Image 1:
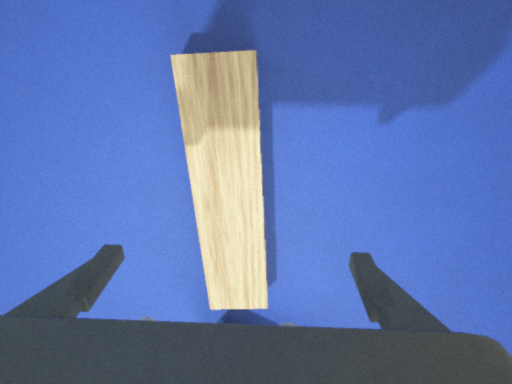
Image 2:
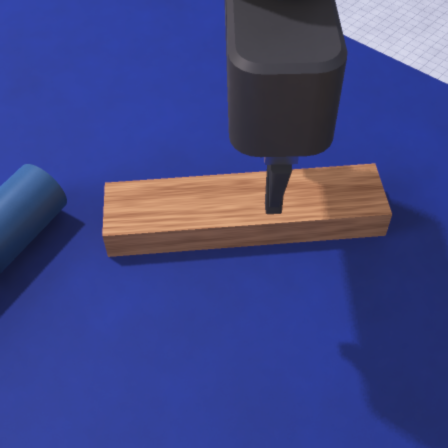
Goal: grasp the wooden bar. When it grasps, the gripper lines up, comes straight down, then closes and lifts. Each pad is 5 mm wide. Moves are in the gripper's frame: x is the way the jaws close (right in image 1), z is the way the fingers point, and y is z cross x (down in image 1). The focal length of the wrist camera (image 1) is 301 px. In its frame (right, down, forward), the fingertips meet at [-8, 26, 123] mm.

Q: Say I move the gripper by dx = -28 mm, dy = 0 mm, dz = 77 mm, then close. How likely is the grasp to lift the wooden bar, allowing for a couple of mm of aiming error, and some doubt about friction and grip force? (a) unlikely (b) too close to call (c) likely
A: c
